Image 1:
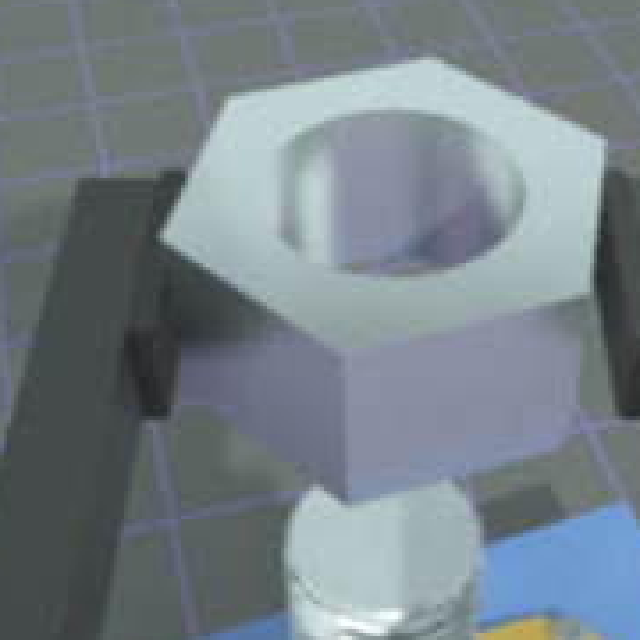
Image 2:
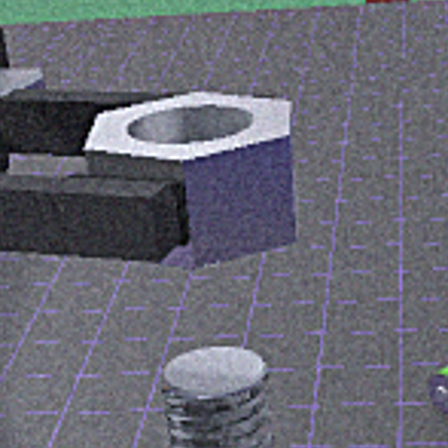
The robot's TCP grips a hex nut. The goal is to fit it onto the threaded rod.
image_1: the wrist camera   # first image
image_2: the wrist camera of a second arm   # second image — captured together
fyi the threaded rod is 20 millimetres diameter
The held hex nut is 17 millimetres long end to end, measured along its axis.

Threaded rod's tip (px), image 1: (384, 531)
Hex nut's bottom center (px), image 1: (393, 338)
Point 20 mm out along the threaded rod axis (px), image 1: (383, 394)
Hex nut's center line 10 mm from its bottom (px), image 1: (393, 253)
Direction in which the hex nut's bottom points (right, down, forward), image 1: [0.00, 0.77, 0.64]
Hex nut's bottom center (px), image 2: (201, 228)
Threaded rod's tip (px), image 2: (213, 368)
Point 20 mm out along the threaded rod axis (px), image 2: (201, 260)
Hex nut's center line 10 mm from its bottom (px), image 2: (195, 168)
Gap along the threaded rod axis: 26 mm
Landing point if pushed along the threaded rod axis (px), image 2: (217, 371)
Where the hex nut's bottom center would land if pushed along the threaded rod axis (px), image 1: (393, 522)
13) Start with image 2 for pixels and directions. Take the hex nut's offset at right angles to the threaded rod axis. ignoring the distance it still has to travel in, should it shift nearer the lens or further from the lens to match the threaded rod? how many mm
further from the lens, 1 mm
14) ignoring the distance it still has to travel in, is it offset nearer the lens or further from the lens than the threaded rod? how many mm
nearer the lens, 1 mm
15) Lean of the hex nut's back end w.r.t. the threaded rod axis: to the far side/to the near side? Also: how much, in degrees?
0°
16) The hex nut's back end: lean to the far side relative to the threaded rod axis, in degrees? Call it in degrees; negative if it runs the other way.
0
